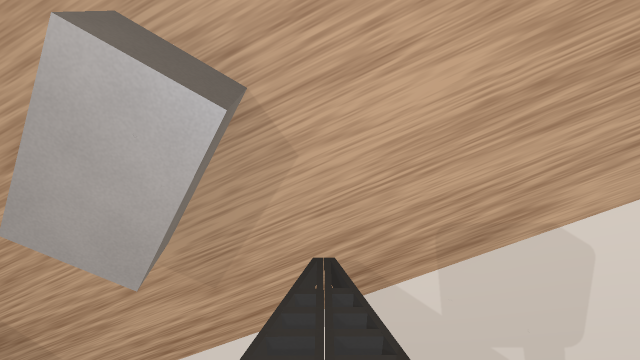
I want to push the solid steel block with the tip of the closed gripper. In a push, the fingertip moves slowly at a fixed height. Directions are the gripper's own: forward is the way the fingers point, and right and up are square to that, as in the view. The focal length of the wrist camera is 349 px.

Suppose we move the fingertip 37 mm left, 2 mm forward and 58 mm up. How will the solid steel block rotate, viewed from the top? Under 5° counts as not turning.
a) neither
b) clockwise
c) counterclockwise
c
